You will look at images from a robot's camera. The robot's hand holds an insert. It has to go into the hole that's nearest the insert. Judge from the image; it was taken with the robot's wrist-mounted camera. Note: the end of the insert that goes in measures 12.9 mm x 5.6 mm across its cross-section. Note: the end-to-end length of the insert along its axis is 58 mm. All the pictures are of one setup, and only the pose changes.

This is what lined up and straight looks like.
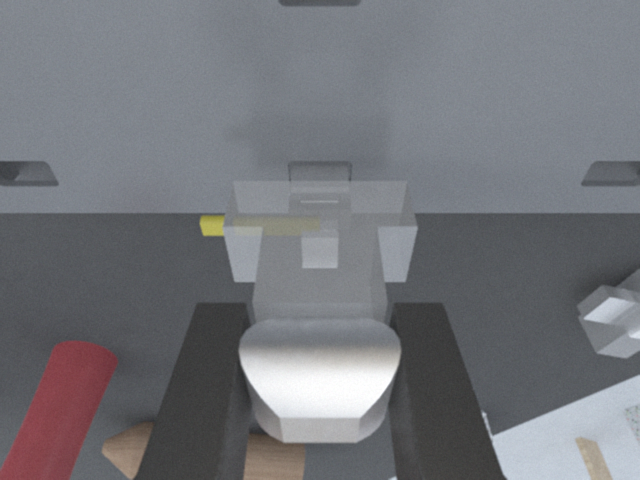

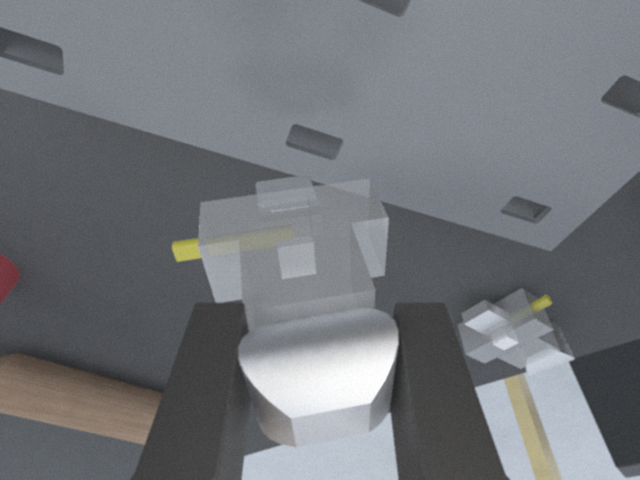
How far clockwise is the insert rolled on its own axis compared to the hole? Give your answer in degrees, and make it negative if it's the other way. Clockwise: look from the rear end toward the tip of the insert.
-23
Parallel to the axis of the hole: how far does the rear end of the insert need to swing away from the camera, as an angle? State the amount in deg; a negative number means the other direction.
+5
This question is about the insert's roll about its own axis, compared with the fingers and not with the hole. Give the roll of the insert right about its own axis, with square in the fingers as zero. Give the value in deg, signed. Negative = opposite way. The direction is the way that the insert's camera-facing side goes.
-3
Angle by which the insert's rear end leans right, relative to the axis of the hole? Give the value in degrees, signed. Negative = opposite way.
+10
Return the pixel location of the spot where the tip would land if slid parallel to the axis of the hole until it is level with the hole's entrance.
[288, 142]

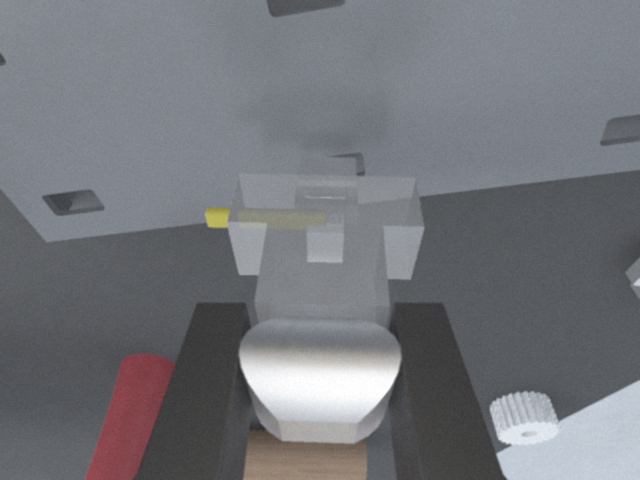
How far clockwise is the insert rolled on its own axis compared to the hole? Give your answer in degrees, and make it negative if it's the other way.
+9
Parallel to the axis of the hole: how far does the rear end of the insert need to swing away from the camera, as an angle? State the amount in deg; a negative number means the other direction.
-4
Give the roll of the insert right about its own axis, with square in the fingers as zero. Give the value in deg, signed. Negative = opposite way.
0
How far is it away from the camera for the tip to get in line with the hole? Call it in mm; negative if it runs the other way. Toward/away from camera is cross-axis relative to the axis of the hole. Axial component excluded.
+5
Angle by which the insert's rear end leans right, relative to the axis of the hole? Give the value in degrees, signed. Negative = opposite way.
-2
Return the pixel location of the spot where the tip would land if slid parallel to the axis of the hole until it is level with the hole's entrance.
[327, 152]
